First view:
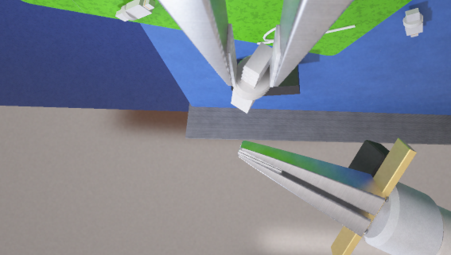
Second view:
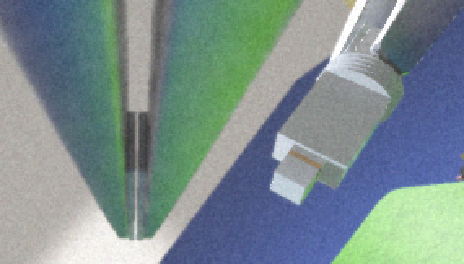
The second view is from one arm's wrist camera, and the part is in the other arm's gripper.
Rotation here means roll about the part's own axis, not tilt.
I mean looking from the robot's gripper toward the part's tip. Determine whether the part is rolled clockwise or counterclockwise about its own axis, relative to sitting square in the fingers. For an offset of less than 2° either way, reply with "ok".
clockwise
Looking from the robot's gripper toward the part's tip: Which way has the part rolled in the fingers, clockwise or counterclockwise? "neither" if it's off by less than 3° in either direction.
clockwise
